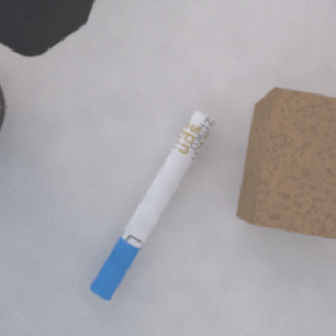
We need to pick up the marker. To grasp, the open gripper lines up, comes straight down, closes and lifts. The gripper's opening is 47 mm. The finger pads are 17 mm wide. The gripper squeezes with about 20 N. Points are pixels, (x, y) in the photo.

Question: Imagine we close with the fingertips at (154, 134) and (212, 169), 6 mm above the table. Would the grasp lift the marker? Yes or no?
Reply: Yes
